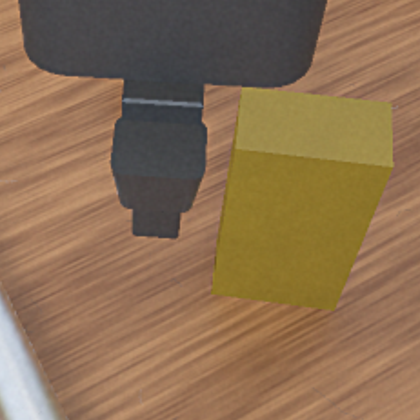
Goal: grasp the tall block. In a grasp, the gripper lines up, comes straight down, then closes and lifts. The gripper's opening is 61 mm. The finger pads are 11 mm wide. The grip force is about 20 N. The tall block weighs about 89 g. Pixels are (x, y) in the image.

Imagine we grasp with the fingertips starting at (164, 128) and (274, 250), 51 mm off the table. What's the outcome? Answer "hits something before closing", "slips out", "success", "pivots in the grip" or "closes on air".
slips out
